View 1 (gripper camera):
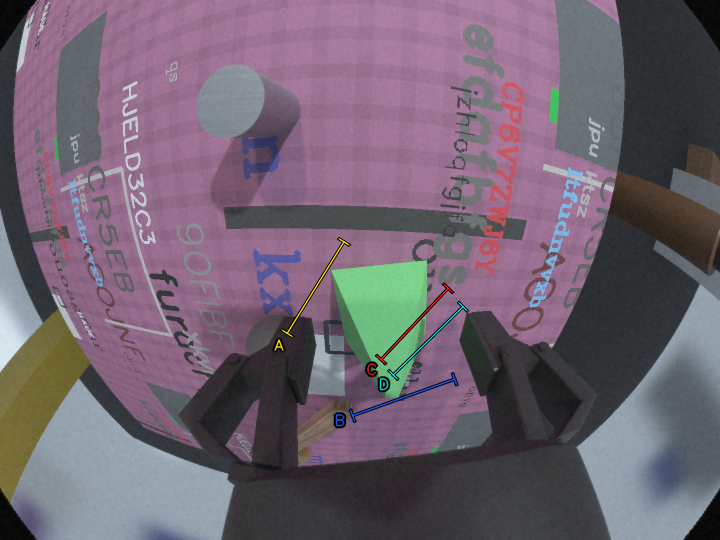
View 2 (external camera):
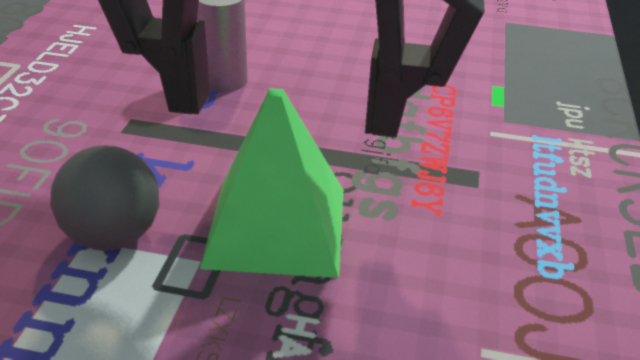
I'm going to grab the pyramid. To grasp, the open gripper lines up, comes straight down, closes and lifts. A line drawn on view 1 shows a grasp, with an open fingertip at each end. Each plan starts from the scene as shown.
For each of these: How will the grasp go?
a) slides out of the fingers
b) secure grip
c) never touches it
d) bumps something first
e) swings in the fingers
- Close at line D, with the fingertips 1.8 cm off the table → a
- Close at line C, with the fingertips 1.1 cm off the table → a
